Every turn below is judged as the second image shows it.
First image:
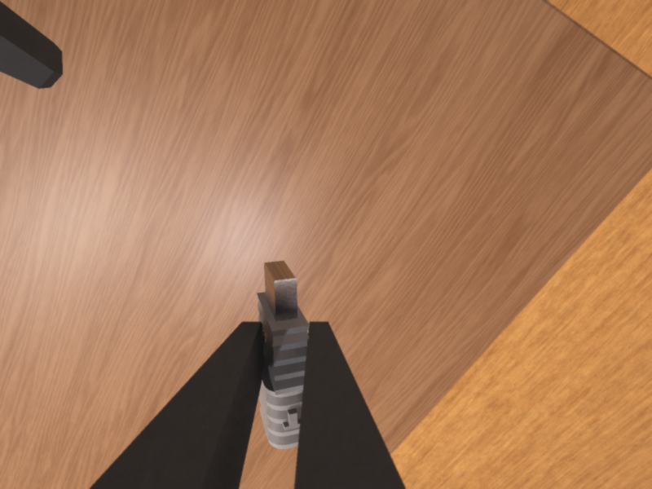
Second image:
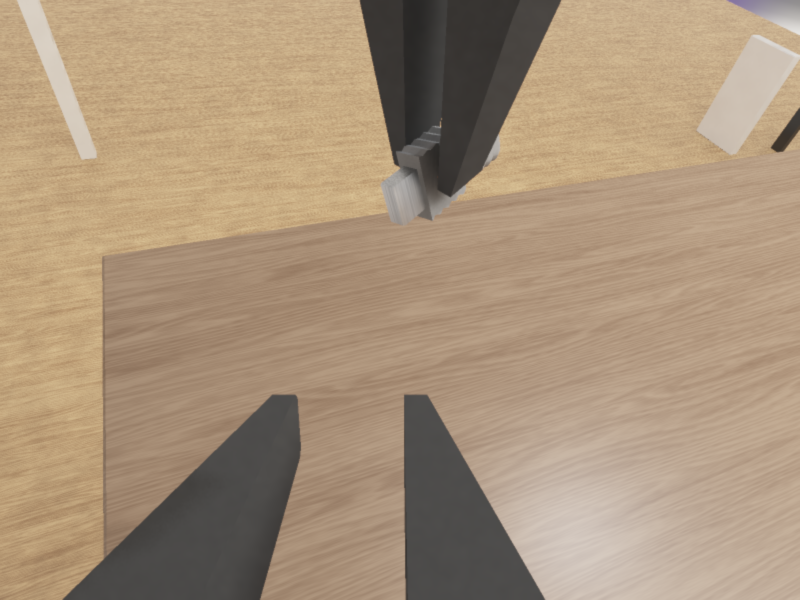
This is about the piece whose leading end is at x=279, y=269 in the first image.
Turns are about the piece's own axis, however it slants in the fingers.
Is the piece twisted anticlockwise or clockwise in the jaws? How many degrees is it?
anticlockwise, 18°
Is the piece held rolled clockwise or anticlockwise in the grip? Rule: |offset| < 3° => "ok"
anticlockwise
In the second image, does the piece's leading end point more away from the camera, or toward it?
toward
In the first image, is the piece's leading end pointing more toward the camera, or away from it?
toward
